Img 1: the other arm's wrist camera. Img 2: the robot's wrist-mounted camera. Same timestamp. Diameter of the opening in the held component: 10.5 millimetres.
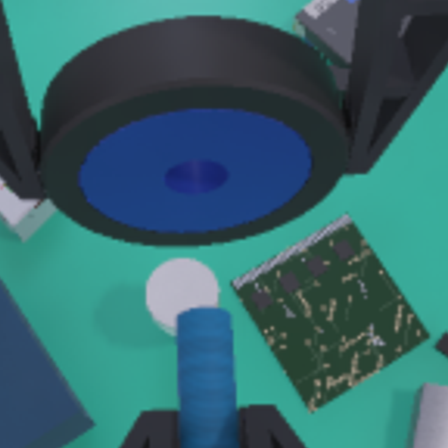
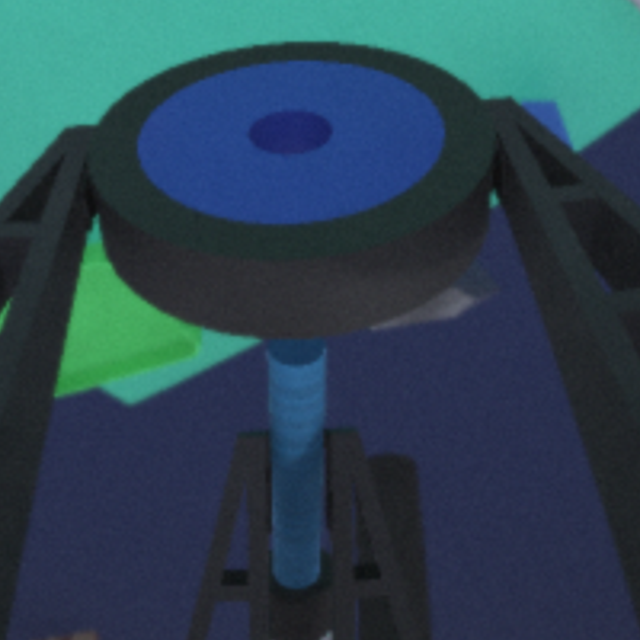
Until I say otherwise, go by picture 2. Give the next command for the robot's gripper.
It's lined up and straight, so push it straight on.
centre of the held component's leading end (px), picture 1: [196, 177]
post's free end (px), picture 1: [203, 317]
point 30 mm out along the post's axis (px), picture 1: [194, 148]
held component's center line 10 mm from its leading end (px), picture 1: [191, 126]
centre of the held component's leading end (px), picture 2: [295, 210]
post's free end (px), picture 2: [296, 346]
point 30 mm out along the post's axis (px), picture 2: [294, 179]
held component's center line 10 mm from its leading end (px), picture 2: [291, 147]
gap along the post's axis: 24.7 mm
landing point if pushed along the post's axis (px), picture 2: [296, 344]
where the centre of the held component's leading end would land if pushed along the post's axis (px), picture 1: [203, 319]
